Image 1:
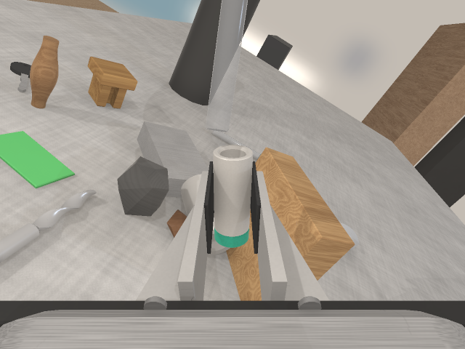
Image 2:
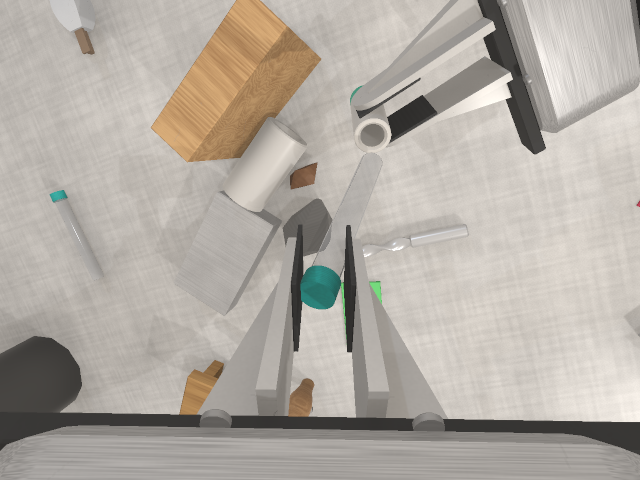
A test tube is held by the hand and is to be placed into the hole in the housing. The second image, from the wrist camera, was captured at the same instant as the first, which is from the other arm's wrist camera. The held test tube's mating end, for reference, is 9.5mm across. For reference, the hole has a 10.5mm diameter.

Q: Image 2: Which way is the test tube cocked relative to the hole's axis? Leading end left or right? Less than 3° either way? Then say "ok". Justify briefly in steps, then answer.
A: Leading end at (372, 161)
50 mm back along its center line: (342, 232)
If it were straight, that would be at (384, 233)
The difference has a component of 41.4 px left
At about 2.99 px/mm, that's 41.4 / 2.99 = 13.8 mm
Its tail end leans asin(13.8 / 50) = 16° that way, so its leading end points right
Final answer: right
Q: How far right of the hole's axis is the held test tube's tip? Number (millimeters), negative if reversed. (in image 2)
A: -2.2
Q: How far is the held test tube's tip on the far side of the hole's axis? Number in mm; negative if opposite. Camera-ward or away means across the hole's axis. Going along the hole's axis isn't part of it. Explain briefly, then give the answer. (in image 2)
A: Image 2: leading end at (372, 161), hole at (372, 136)
Image 1: leading end at (217, 130), hole at (233, 151)
Let g be the gap along the axis, d the offset away from image 2's camera, and s the offset to the right in image 2
s ≈ -2.2 mm
In image 2 it looks 10.1 mm out along the axis: 0.43 g + 0.9 d + 0.01 s = 10.1
In image 1 it looks 8.5 mm out along the axis: 0.92 g + 0.12 d - 0.36 s = 8.5
Solving: g = 7.4 mm, d = 7.7 mm
Final answer: 7.7
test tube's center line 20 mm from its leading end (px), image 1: (224, 78)
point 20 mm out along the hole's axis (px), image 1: (234, 101)
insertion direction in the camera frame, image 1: [-0.02, 0.89, 0.45]
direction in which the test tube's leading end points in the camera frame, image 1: [-0.15, 0.97, 0.22]
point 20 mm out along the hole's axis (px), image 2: (377, 158)
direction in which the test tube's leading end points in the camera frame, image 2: [0.29, -0.62, 0.73]
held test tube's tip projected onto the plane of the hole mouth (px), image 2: (370, 153)
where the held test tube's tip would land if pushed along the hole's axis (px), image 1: (217, 147)
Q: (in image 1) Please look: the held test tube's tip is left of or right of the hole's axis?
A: left
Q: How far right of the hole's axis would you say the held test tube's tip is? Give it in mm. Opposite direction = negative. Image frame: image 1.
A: -6.5
